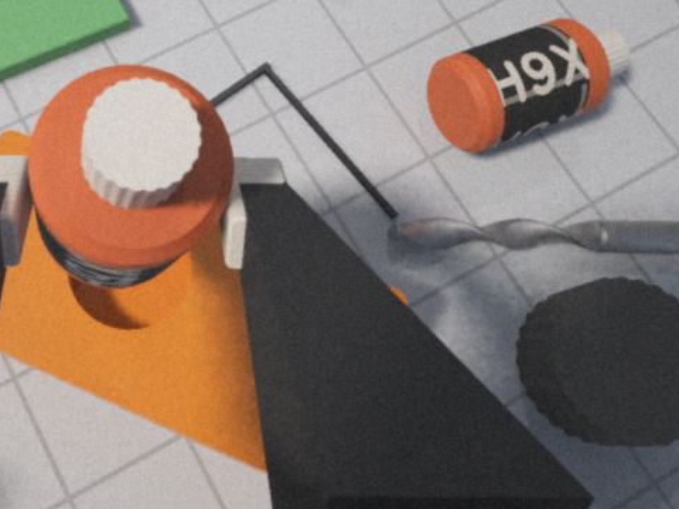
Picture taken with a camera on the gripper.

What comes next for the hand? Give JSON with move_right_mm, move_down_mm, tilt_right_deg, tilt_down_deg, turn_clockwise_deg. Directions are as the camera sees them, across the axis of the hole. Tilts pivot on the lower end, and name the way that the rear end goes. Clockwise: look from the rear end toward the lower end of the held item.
{"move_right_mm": 2.8, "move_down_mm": 1.3, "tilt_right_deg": -6, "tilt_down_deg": -5, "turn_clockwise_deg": 0}
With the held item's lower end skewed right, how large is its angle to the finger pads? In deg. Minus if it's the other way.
-6
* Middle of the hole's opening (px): [129, 267]
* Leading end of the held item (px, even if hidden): [113, 213]
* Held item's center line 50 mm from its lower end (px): [138, 144]
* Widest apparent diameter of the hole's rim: 124 px
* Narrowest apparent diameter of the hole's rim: 121 px
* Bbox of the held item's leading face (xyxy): [47, 150, 178, 279]
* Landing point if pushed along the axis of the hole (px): [118, 262]
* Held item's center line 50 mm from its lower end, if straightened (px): [101, 111]
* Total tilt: 8°
